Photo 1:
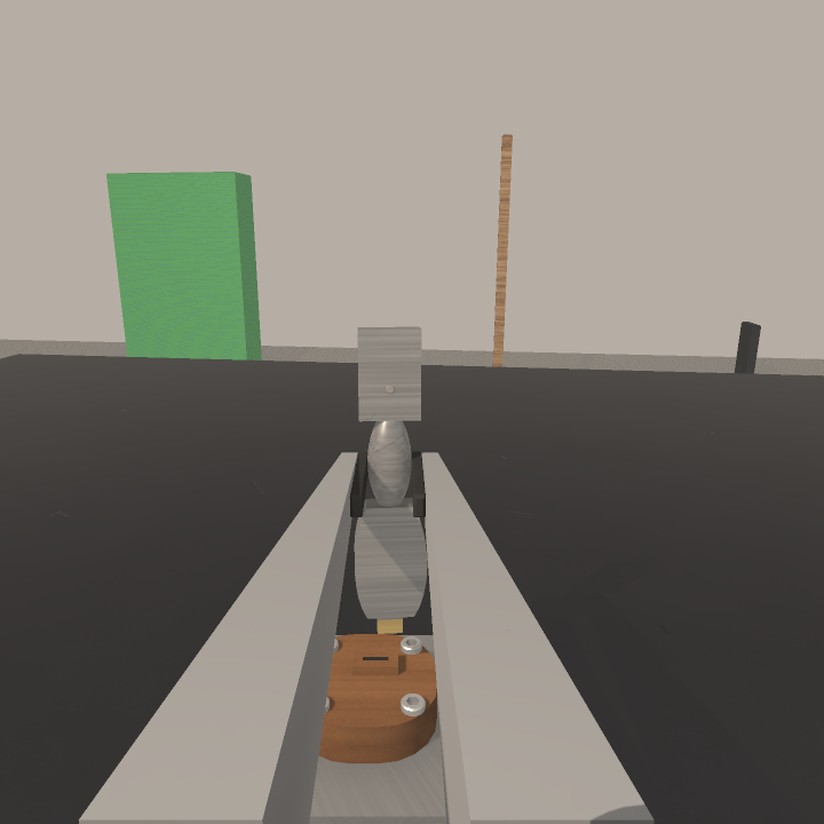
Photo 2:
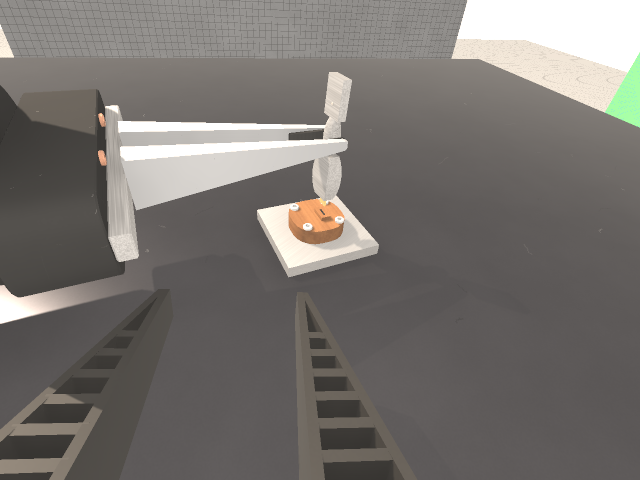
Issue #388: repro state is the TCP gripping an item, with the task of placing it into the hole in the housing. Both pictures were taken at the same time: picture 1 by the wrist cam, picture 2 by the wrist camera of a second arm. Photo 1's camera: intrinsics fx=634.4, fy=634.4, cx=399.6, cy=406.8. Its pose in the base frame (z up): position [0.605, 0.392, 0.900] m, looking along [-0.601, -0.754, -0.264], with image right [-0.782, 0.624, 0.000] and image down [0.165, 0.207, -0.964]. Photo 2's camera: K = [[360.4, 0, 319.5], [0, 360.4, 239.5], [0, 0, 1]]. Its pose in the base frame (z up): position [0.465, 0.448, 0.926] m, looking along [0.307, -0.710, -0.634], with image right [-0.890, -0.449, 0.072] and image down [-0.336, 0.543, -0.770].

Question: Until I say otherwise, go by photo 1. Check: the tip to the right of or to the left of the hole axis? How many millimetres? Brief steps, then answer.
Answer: Tip at (390, 632), hole at (375, 658)
Gap along the axis ≈ 8.3 mm
Pushed straight in, it lands at (390, 665)
Its miss has a component of 14.6 px to the right
Scale that way ≈ 4.48 px/mm
Offset = 14.6 / 4.48 = 3.3 mm
=> right, 3.3 mm

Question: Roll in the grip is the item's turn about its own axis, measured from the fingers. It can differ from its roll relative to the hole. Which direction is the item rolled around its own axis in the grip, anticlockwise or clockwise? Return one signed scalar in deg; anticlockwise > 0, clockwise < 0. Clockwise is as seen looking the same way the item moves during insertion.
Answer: 5

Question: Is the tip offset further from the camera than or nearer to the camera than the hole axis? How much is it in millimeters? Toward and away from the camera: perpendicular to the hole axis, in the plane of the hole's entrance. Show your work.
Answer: Photo 1: tip at (390, 632), hole at (375, 658)
Photo 2: tip at (322, 203), hole at (322, 212)
Let g be the gap along the axis, d the offset away from photo 1's camera, and s the offset to the right in photo 1
s ≈ 3.3 mm
In photo 1 it looks 5.3 mm out along the axis: 0.8 g + 0.6 d - 0.01 s = 5.3
In photo 2 it looks -0.4 mm across the axis (right is positive): 0.87 d + 0.5 s = -0.4
Solving: g = 8.4 mm, d = -2.4 mm
=> nearer, 2.4 mm

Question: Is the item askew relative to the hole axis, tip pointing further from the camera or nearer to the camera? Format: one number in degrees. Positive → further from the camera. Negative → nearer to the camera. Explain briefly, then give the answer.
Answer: Tip at (390, 632)
50 mm back along its center line: (389, 409)
If it were straight, that would be at (389, 411)
The difference has a component of 3.1 px further from the camera
At about 1.35 px/mm, that's 3.1 / 1.35 = 2.3 mm
Its top leans asin(2.3 / 50) = 3° that way, so its tip points nearer to the camera
=> -3
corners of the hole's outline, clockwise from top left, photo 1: (362, 657), (388, 657), (388, 660), (362, 660)
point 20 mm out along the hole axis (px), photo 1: (374, 579)
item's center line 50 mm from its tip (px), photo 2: (335, 113)
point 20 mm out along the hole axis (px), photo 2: (325, 181)
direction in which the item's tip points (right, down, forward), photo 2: [-0.11, 0.78, 0.62]
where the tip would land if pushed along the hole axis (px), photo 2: (321, 215)

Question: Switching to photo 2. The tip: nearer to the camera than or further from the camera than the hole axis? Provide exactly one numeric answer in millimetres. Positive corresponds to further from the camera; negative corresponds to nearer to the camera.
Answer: -4.0

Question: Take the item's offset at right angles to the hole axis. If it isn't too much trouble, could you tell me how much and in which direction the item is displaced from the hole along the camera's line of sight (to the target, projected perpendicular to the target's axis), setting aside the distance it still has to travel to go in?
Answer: 4.0 mm toward the camera
